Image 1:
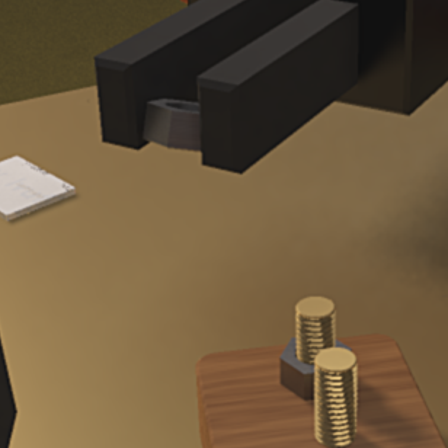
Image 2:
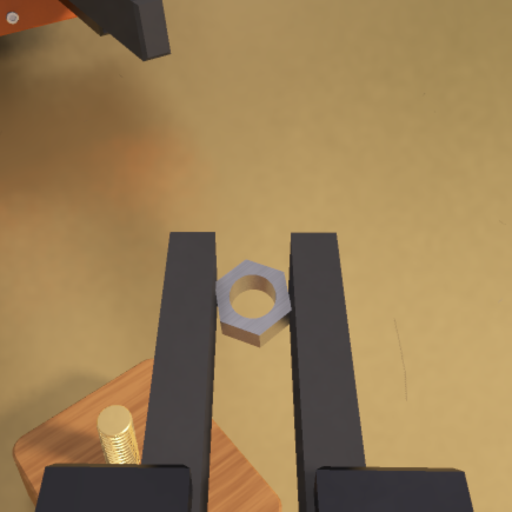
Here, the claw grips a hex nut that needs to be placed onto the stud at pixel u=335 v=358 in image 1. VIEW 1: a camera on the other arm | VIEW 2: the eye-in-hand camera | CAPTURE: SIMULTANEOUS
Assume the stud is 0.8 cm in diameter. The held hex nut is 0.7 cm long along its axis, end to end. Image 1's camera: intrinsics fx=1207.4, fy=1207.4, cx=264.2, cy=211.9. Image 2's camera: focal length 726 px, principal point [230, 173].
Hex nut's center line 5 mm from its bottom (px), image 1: [187, 116]
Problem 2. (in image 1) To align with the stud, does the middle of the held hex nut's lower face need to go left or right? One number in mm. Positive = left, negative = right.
-26.6
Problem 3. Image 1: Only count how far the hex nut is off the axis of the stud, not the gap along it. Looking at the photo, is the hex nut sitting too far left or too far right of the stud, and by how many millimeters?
Too far left, 26.6 mm
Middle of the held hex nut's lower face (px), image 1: [183, 144]
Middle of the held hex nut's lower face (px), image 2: [253, 310]
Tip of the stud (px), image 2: [113, 419]
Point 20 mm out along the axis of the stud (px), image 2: [101, 365]
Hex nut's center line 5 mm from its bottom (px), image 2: [252, 300]
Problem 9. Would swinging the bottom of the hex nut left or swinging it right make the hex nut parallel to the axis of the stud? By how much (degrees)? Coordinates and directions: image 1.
10° right
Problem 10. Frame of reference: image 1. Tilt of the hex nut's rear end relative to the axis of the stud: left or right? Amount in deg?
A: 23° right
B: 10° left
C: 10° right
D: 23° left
C
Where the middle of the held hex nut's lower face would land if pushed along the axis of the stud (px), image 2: [253, 420]
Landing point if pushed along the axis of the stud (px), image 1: [194, 317]
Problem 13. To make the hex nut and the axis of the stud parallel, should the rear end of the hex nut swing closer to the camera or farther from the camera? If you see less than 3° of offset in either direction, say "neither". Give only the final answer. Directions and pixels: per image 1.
Closer
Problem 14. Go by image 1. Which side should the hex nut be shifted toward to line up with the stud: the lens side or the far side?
the lens side
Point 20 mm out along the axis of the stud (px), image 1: [336, 265]
